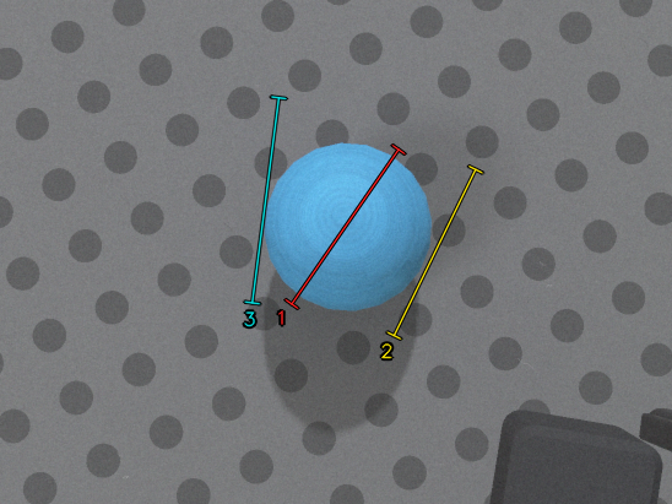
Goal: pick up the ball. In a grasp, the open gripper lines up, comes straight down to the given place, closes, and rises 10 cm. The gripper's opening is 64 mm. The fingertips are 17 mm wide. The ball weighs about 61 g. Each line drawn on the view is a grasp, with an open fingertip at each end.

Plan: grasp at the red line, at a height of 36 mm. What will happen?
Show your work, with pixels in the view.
Open fingertips: [291, 304] and [398, 149]
Way in: clear.
The fingers overlap it by 22 mm from their tips.
Width at the pads: 55 mm
Once gripped, the pads press on it about 10° from head-on.
Weight: about 61 g
Center of mass: [348, 227], 0 mm horizontally from the middle of where it's gripped
The pads can hold that.
Answer: It's held firmly, and lifts cleanly.
